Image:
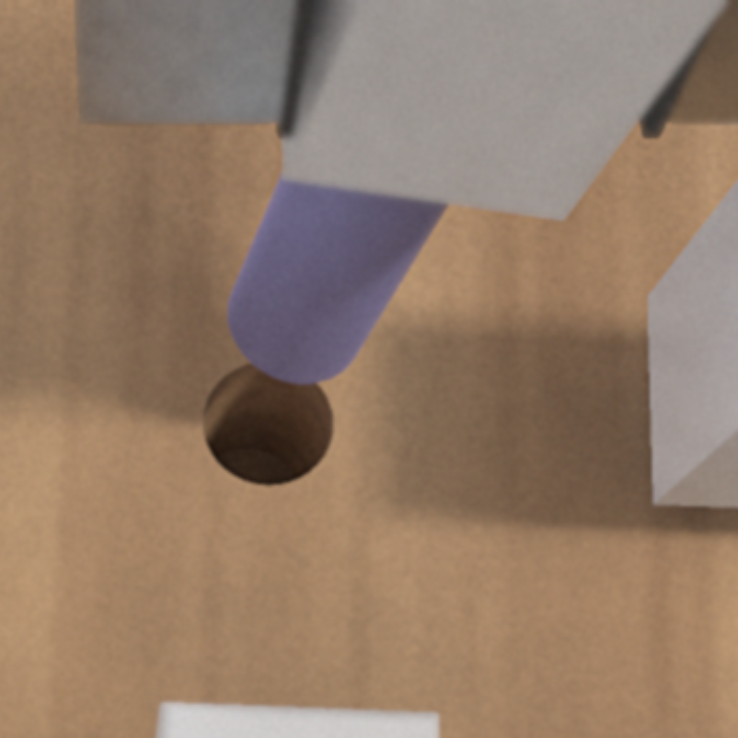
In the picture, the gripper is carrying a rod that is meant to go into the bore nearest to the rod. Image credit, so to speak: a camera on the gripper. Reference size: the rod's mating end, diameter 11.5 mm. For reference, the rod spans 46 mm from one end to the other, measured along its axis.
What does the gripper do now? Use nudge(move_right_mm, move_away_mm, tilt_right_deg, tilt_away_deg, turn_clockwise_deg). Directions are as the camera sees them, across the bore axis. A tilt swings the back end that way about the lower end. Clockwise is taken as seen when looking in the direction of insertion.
nudge(0.2, -4.6, -8, -10, 0)
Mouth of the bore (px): (268, 423)
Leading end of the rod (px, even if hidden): (288, 333)
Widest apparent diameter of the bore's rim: 131 px
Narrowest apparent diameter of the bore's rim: 123 px
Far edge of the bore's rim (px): (283, 363)
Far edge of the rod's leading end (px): (297, 294)
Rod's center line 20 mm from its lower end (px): (374, 166)
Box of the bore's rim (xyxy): [202, 361, 333, 485]
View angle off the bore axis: 24°
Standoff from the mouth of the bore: 7.9 mm
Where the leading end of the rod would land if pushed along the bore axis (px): (278, 375)
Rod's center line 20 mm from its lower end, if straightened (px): (324, 196)
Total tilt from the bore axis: 13°
